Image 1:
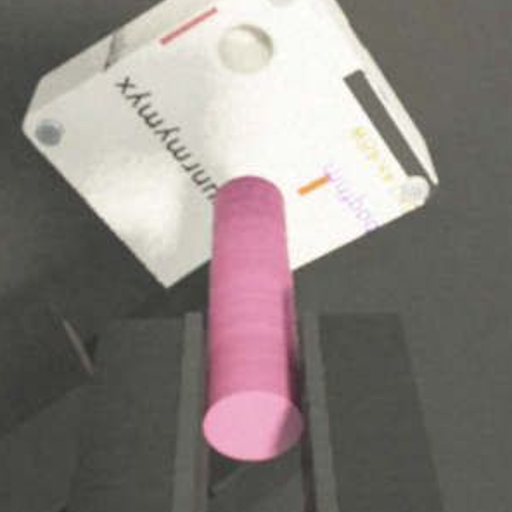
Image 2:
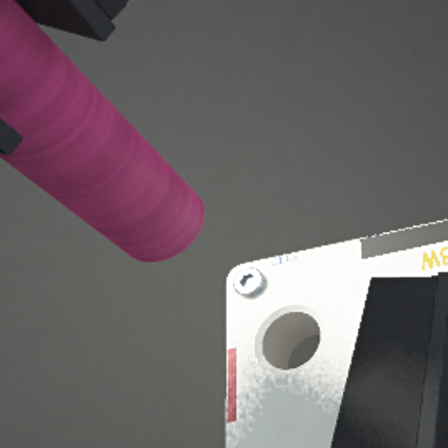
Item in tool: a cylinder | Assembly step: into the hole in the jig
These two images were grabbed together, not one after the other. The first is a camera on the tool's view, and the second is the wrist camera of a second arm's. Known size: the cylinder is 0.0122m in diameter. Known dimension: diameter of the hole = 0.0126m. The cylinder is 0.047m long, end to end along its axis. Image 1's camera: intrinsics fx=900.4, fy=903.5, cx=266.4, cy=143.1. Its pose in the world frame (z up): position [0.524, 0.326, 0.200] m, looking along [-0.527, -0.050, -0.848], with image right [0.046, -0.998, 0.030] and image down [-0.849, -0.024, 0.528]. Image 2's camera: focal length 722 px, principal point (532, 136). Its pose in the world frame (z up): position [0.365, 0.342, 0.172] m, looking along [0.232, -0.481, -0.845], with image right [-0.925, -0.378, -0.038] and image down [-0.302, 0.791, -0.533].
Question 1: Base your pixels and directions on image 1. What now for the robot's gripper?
It's lined up and straight, so slide it straight in.
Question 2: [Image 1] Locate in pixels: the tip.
(249, 204)
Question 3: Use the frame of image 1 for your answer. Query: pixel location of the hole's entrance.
(245, 52)
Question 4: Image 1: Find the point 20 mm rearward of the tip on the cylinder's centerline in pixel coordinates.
(250, 283)
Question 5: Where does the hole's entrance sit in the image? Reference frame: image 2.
(289, 338)
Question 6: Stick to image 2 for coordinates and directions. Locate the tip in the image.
(162, 223)
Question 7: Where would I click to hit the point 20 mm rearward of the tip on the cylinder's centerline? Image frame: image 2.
(85, 153)
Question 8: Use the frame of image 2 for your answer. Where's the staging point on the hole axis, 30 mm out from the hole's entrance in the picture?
(235, 289)
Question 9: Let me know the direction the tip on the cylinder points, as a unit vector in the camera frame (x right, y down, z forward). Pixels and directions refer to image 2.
[0.04, 0.53, 0.85]
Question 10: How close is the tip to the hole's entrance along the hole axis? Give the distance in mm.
57 mm
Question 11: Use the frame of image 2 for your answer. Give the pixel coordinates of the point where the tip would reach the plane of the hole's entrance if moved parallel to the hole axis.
(289, 338)
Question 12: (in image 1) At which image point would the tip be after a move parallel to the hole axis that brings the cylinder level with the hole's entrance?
(246, 52)
